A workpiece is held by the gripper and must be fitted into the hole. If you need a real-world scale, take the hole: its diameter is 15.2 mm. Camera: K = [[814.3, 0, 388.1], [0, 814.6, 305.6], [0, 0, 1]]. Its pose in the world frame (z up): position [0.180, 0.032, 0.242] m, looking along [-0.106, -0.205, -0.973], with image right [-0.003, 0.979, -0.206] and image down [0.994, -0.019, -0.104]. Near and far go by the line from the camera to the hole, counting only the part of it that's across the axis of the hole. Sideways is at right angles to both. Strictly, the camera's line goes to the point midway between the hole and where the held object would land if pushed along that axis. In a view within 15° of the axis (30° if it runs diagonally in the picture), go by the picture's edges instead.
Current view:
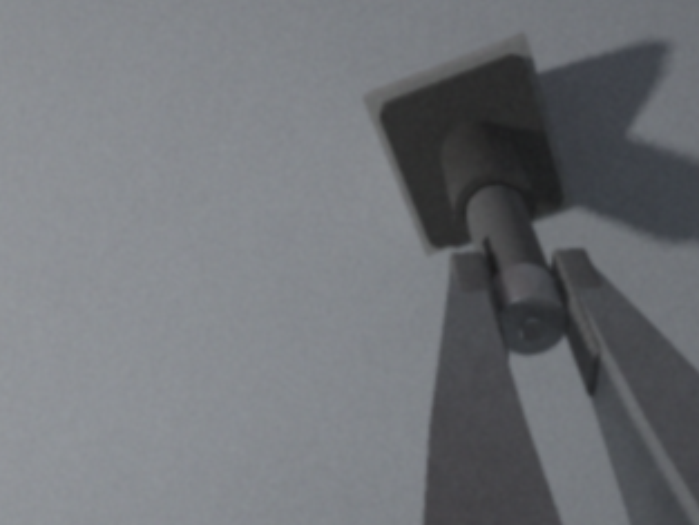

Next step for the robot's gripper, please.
It's lined up and straight, so slide it straight in.

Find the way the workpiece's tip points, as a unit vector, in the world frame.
[-0.63, -0.19, -0.75]

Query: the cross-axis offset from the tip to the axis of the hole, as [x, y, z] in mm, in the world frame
[0.0, -0.1, 0.0]

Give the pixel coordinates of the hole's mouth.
[494, 210]

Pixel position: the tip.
[495, 211]

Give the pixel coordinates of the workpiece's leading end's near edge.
[487, 185]

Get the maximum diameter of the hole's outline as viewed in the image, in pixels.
63 px

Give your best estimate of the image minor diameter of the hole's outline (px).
55 px

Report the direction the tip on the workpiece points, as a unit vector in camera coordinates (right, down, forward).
[-0.03, -0.54, 0.84]

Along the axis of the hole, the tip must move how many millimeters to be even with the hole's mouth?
0 mm

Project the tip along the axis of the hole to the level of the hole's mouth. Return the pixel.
[495, 210]
